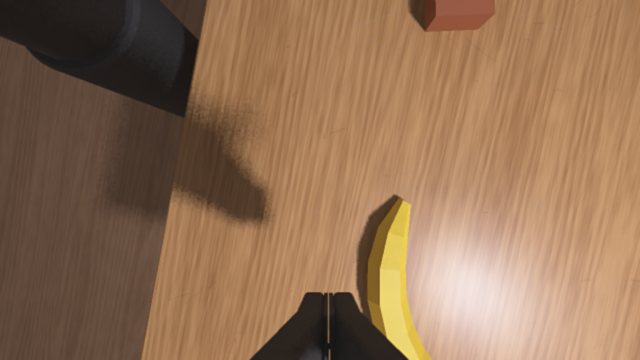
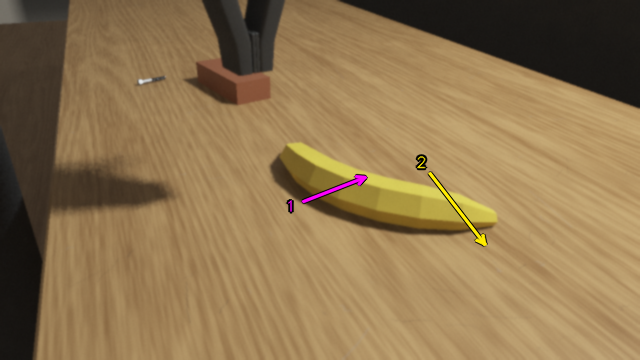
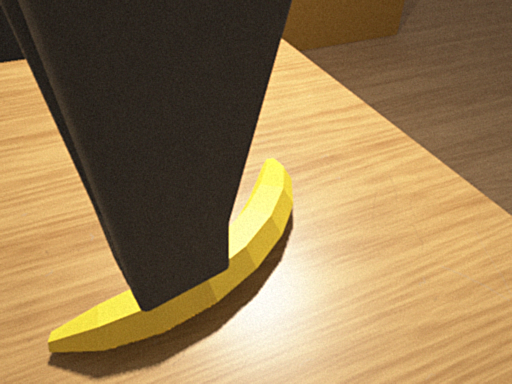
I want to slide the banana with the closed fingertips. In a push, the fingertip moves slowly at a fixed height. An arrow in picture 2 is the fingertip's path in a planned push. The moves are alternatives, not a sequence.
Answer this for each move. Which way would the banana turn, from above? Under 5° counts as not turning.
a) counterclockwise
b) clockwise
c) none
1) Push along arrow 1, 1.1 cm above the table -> b
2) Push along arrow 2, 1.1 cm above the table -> b
